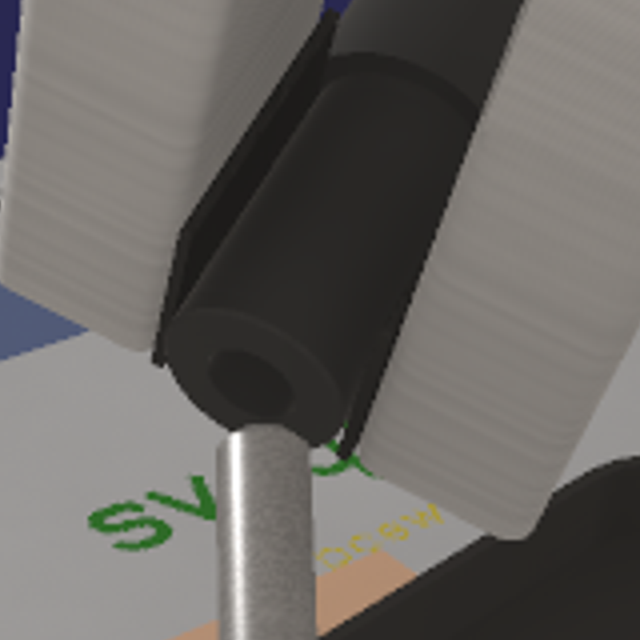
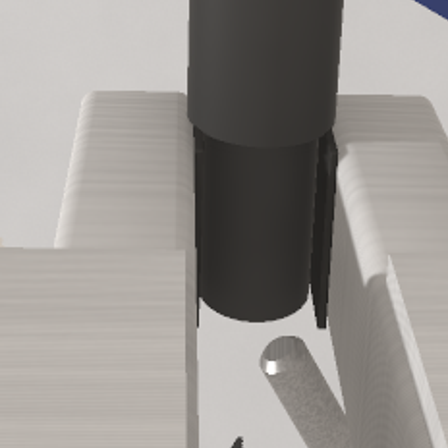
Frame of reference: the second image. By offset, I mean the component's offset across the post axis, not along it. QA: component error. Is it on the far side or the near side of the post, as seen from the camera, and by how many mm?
Far side, 3 mm

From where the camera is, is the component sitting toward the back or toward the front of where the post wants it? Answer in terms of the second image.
back

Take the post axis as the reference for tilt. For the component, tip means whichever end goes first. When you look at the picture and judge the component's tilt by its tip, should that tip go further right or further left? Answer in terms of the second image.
The tip should go further right.

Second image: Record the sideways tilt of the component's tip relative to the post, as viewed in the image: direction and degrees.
Left, 27°

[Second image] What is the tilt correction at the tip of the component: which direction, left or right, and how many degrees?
Right, 27°
